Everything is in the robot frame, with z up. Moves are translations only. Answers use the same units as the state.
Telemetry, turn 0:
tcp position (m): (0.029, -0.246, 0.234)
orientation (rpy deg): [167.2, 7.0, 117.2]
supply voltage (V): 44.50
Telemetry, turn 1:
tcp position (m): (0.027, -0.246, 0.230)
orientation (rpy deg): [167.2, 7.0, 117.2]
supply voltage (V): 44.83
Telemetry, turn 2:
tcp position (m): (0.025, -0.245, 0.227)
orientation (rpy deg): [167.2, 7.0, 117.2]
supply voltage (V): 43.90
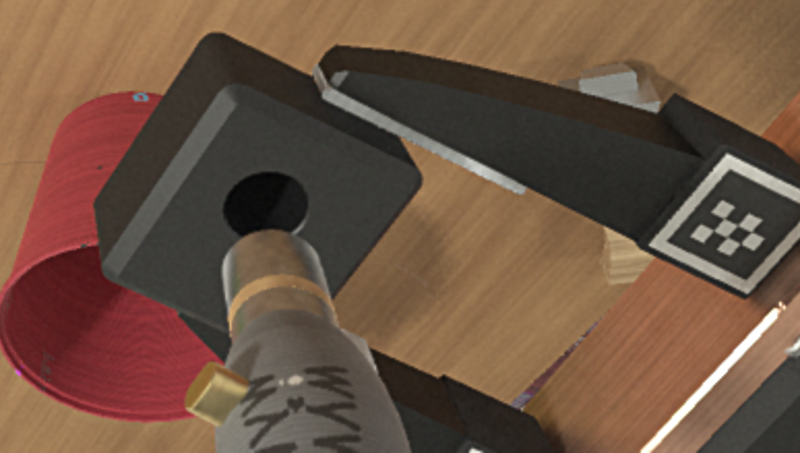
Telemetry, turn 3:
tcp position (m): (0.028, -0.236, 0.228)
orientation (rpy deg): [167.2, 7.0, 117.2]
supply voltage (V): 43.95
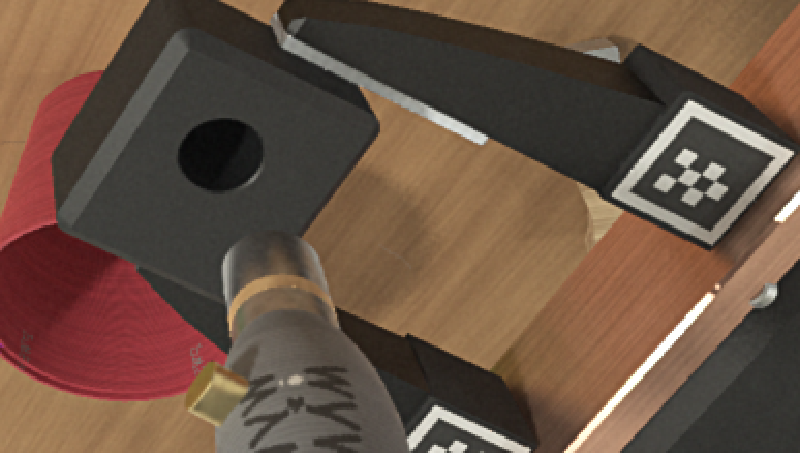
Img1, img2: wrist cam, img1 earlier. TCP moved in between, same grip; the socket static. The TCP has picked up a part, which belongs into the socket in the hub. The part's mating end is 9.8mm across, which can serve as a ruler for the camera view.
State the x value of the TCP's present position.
0.028

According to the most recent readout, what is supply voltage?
43.95 V

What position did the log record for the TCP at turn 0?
(0.029, -0.246, 0.234)
